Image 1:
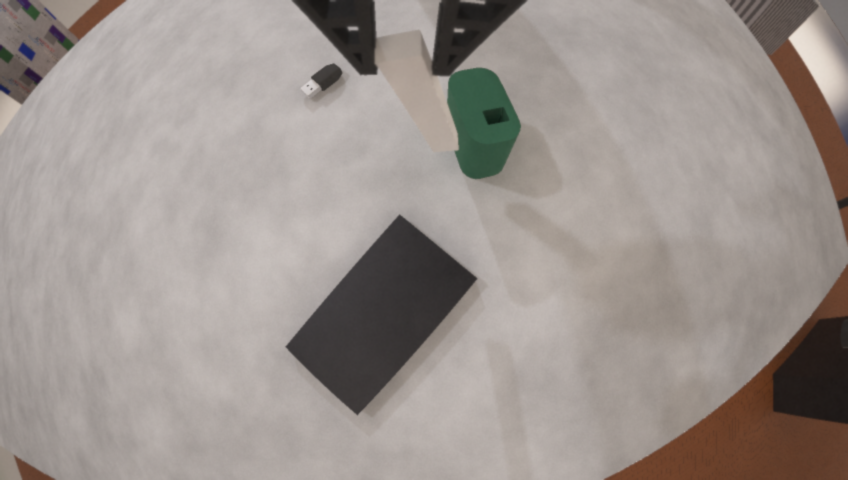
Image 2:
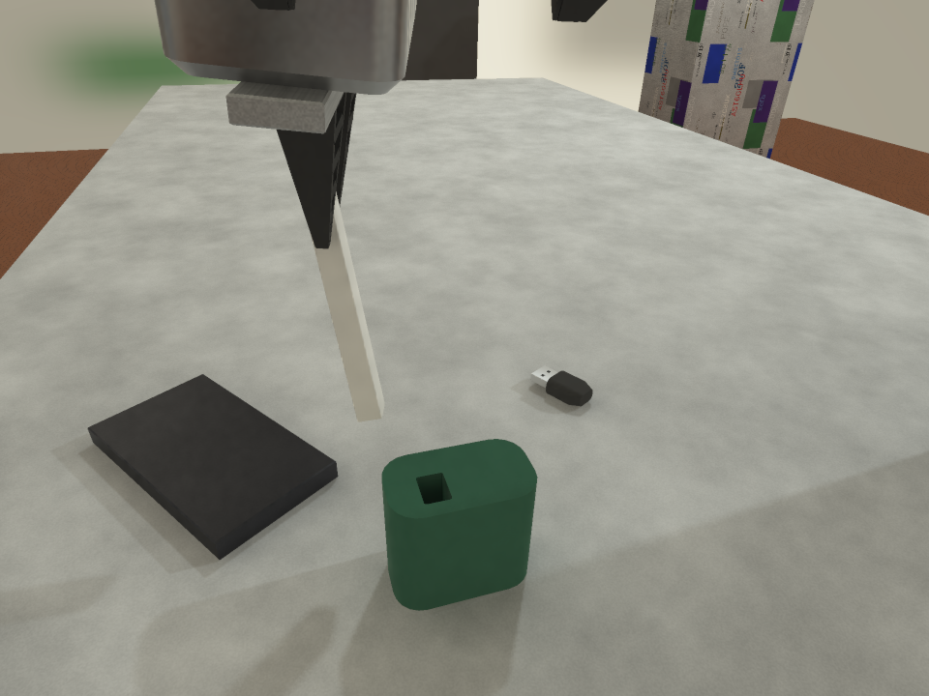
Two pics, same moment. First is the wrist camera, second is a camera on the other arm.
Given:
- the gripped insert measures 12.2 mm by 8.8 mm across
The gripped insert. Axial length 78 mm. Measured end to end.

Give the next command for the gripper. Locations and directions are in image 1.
Swing the gripped insert's top 8 deg to the right and 12 deg away from the viewer, pivoting on its leading end. Twist it 14 deg anticlockwise, as seen from its top. Shift the gripped insert 22.4 mm to the right and 28.5 mm away from the viewer. Then guide it straight in.
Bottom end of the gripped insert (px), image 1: (445, 142)
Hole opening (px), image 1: (496, 115)
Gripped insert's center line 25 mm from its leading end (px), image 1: (435, 122)
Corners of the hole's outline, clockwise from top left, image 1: (481, 110), (503, 106), (510, 120), (487, 125)
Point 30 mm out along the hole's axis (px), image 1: (506, 80)
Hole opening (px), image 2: (433, 488)
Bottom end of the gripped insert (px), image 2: (371, 412)
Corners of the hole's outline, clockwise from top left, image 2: (415, 477), (442, 472), (452, 498), (424, 504)
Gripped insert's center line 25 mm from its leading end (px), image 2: (356, 349)
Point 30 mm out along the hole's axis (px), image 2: (432, 416)
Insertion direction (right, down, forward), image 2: [-0.02, 0.85, 0.52]
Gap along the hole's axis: 9.9 mm
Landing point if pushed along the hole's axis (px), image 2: (373, 433)
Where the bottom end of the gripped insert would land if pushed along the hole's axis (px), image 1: (444, 152)

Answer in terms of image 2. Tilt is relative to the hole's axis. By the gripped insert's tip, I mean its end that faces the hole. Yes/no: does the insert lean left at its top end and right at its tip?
yes

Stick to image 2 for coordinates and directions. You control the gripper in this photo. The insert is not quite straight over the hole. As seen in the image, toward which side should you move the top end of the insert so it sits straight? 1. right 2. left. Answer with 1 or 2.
1
